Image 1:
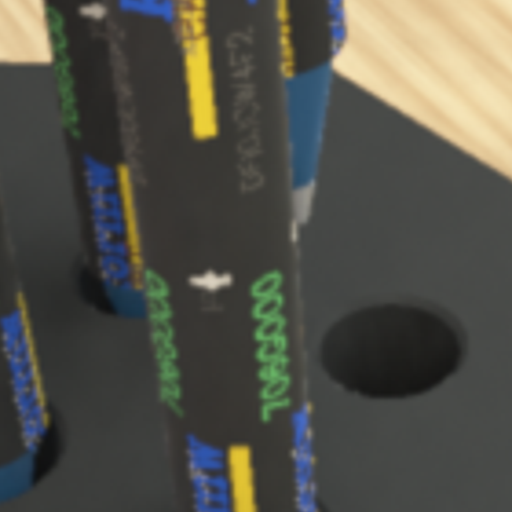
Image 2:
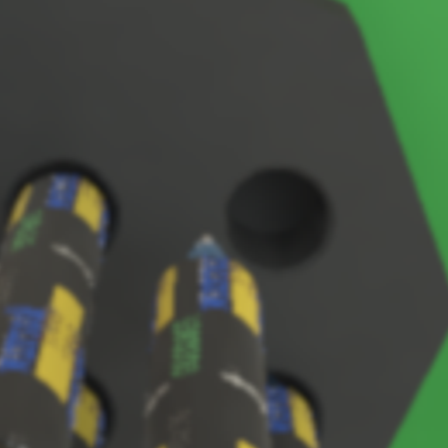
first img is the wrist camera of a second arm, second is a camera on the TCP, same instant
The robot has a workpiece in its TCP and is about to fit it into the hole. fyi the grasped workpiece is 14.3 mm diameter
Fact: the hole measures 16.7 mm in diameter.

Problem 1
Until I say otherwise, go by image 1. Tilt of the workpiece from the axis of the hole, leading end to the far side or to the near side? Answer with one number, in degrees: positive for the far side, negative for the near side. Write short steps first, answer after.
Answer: Leading end at (301, 219)
10 mm back along its center line: (293, 152)
If it were straight, that would be at (296, 149)
The difference has a component of 2.8 px to the near side
At about 5.27 px/mm, that's 2.8 / 5.27 = 0.5 mm
Its back end leans asin(0.5 / 10) = 3° that way, so its leading end points to the far side
Answer: 3
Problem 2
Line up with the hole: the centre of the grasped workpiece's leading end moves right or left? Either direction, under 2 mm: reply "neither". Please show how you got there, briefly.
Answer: Leading end at (301, 219), hole at (389, 344)
Gap along the axis ≈ 14.6 mm
Pushed straight in, it lands at (307, 315)
Its miss has a component of 80.6 px left
Scale that way ≈ 8.42 px/mm
Offset = 80.6 / 8.42 = 9.6 mm
Answer: Right
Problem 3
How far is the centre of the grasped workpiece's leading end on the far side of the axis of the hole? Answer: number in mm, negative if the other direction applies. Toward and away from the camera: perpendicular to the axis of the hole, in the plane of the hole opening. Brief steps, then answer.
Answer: Image 1: leading end at (301, 219), hole at (389, 344)
Image 2: leading end at (206, 241), hole at (276, 221)
Let g be the gap along the axis, d the offset away from image 1's camera, and s the offset to the right in image 1
s ≈ -9.6 mm
In image 1 it looks 14.6 mm out along the axis: 0.74 g + 0.67 d + 0.02 s = 14.6
In image 2 it looks 1.1 mm out along the axis: 0.27 g - 0.92 d - 0.27 s = 1.1
Solving: g = 14.6 mm, d = 5.9 mm
Answer: 5.9
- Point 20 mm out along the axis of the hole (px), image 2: (283, 257)
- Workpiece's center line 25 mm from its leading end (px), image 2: (206, 303)
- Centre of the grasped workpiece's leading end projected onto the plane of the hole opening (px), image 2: (205, 215)
